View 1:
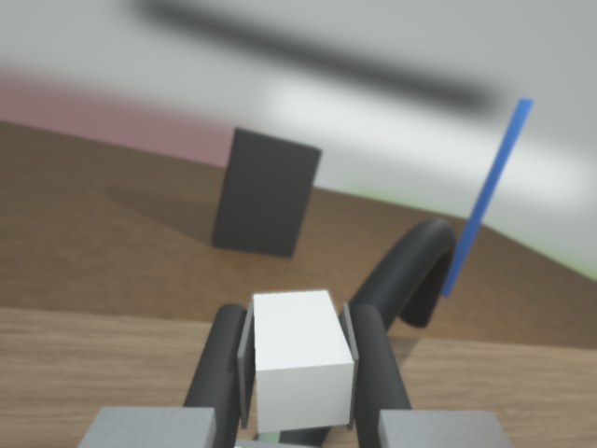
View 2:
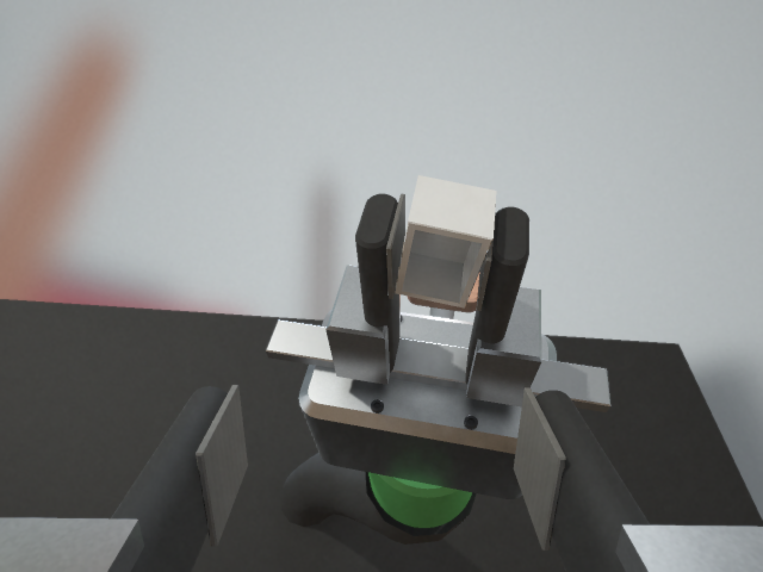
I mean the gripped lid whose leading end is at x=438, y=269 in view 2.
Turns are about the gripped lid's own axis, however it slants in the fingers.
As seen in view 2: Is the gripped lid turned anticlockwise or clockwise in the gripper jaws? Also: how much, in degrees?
8° clockwise
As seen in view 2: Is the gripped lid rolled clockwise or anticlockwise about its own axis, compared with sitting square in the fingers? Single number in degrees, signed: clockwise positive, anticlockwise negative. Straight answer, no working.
8
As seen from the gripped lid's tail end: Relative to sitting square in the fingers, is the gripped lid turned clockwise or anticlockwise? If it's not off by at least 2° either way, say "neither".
anticlockwise
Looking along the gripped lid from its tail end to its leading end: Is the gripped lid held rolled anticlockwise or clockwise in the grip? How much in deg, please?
8° anticlockwise
